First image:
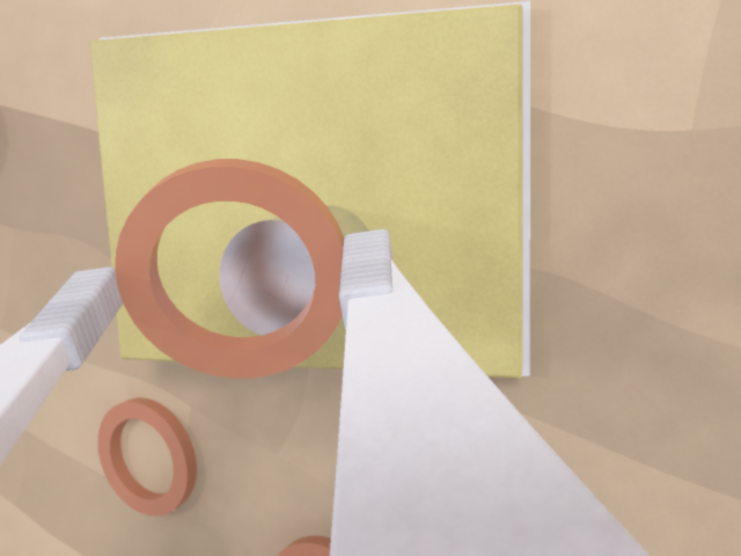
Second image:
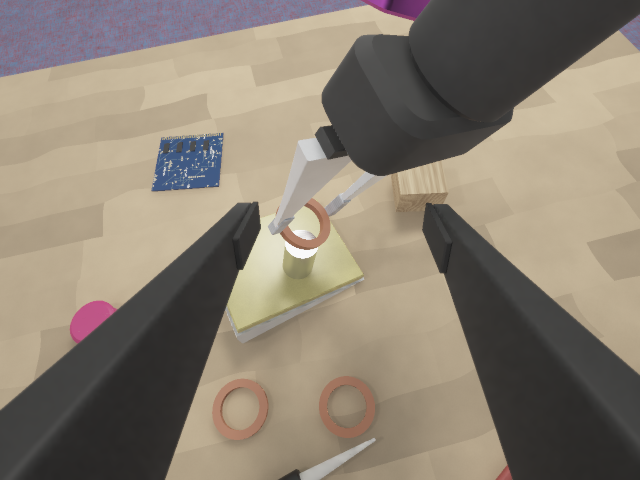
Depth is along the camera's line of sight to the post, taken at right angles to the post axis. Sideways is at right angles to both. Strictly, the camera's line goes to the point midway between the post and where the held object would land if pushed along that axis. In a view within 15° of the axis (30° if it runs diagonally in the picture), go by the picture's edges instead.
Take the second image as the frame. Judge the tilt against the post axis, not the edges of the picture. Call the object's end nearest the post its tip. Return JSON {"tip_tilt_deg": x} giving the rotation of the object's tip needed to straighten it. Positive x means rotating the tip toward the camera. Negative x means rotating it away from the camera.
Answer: {"tip_tilt_deg": 4}
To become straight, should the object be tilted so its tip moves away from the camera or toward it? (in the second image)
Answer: It should be tilted so its tip moves toward the camera.
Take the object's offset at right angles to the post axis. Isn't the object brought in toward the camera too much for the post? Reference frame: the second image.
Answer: No
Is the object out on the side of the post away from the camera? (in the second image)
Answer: Yes
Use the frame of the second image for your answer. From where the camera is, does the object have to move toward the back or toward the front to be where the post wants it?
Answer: front
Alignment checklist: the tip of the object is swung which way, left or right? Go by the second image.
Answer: left
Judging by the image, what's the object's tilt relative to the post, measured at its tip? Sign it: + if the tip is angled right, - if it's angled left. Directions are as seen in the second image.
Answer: -20°
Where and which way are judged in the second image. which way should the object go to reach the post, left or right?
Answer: right
